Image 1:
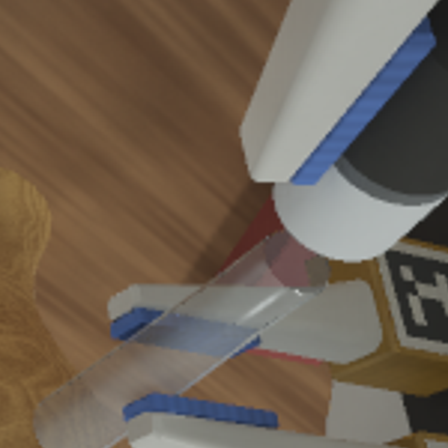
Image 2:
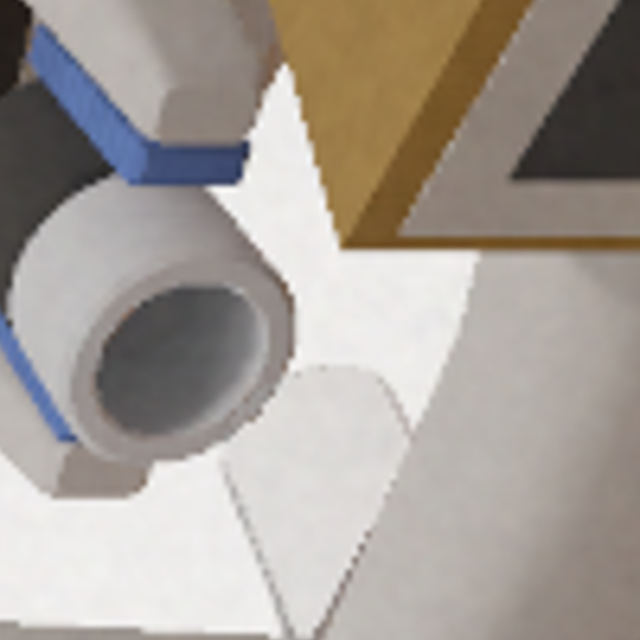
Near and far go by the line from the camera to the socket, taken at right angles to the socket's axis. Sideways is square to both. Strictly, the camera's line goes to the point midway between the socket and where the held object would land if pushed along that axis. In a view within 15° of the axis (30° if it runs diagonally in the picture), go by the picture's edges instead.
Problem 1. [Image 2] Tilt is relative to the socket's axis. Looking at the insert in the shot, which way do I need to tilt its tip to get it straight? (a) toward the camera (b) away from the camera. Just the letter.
b
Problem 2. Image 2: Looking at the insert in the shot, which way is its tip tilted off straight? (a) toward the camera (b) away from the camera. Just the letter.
a
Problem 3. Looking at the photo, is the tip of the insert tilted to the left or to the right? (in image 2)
To the right.
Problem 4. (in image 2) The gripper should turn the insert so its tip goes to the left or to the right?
So the tip goes to the left.
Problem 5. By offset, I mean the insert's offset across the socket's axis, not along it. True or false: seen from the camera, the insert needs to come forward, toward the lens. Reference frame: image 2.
False
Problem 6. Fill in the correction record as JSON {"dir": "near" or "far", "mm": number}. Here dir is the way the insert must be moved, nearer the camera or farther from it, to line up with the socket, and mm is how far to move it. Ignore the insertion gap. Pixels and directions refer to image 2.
{"dir": "far", "mm": 0.9}
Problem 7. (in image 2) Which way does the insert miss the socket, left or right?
right
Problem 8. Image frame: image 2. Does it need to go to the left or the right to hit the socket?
left
